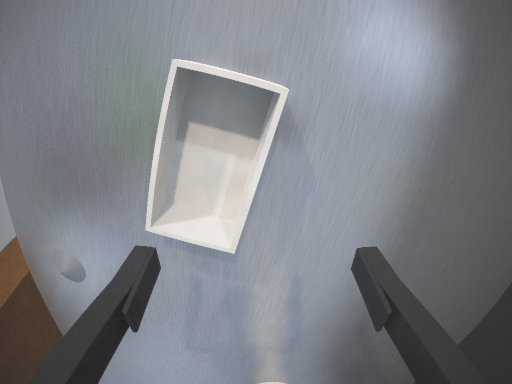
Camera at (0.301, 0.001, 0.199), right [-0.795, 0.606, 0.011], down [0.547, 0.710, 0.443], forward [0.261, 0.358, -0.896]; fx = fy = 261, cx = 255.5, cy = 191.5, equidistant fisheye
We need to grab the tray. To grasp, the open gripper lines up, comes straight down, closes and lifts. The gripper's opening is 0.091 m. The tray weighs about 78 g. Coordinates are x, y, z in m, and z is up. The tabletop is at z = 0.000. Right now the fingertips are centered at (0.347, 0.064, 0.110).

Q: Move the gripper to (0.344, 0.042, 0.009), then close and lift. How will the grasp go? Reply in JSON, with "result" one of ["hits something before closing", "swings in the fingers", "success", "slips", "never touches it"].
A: {"result": "hits something before closing"}

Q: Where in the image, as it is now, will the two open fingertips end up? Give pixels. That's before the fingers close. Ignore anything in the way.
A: (182, 151) and (300, 151)

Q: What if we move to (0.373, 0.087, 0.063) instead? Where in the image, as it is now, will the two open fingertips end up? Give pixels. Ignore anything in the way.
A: (179, 250) and (312, 251)

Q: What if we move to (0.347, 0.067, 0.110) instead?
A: (162, 261) and (355, 261)

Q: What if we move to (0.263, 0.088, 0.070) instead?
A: (323, 161) and (450, 167)

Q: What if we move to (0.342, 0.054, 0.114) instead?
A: (147, 243) and (358, 244)

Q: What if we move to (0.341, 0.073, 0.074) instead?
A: (196, 222) and (350, 222)

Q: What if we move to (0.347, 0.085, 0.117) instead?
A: (187, 293) and (372, 289)

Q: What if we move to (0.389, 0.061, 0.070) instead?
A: (135, 242) and (273, 246)

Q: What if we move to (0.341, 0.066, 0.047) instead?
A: (196, 192) and (333, 193)
